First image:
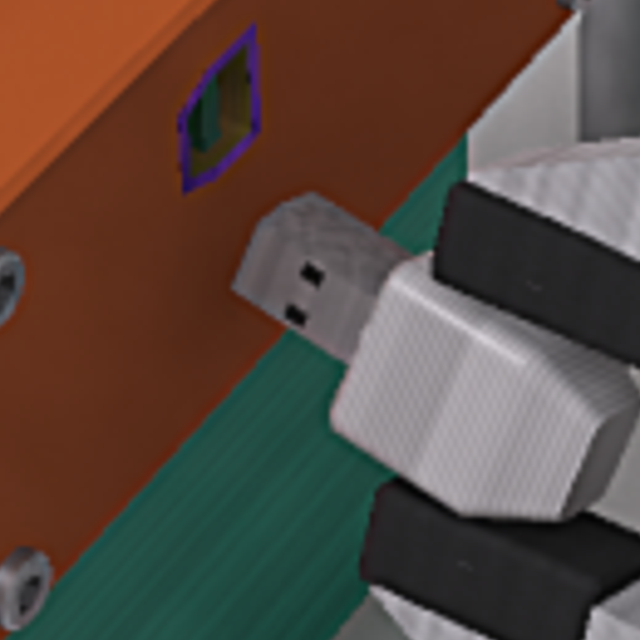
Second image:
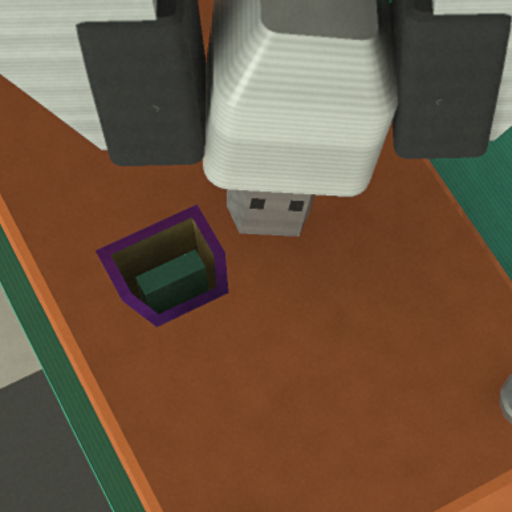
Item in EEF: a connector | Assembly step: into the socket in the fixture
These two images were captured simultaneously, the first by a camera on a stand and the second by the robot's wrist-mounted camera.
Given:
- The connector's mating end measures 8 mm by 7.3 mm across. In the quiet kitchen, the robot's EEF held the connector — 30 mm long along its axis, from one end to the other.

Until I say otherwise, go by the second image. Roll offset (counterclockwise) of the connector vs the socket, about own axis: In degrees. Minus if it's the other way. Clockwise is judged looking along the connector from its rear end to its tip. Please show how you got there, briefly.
Across its tip, its midline runs from (226, 200) to (309, 205)
Matched to the socket, that would run from (231, 217) to (305, 189)
So it's rolled about 27° clockwise
Answer: -27
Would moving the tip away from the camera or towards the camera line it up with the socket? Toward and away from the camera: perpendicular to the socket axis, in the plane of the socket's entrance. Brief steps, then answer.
The second image: tip at (268, 202), socket at (169, 268)
The first image: tip at (267, 245), socket at (219, 116)
Let g be the gap along the axis, d the offset away from the second image's camera, and s the offset to the right in the second image
s ≈ 10.2 mm
In the second image it looks 4.1 mm out along the axis: 0.48 g + 0.87 d - 0.07 s = 4.1
In the first image it looks 7.0 mm out along the axis: 0.9 g + 0.39 d + 0.21 s = 7.0
Solving: g = 3.9 mm, d = 3.4 mm
Answer: Towards
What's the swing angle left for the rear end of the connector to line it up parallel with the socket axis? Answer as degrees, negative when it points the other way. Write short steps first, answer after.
Tip at (268, 202)
20 mm back along its center line: (298, 75)
If it were straight, that would be at (259, 75)
The difference has a component of 39.0 px right
At about 12.26 px/mm, that's 39.0 / 12.26 = 3.2 mm
Its rear end leans asin(3.2 / 20) = 9° that way, so its tip points left
Answer: 9
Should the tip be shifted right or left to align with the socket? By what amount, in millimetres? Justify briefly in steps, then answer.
Tip at (268, 202), socket at (169, 268)
Gap along the axis ≈ 3.9 mm
Pushed straight in, it lands at (269, 223)
Its miss has a component of 105.6 px right
Scale that way ≈ 10.35 px/mm
Offset = 105.6 / 10.35 = 10.2 mm
Answer: Left, 10.2 mm
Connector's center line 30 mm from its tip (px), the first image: (600, 459)
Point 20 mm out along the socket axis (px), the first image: (451, 215)
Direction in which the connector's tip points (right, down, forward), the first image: [-0.78, -0.44, 0.45]
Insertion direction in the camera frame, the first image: [-0.82, -0.29, 0.49]
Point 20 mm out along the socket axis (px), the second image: (143, 153)
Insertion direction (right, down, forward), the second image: [-0.03, 0.43, 0.90]
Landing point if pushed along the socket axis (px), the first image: (223, 226)
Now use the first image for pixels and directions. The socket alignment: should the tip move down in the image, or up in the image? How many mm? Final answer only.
Up, 7.3 mm
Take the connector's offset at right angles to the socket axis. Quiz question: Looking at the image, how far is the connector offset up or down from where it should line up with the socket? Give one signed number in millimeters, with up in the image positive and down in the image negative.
-7.3 mm
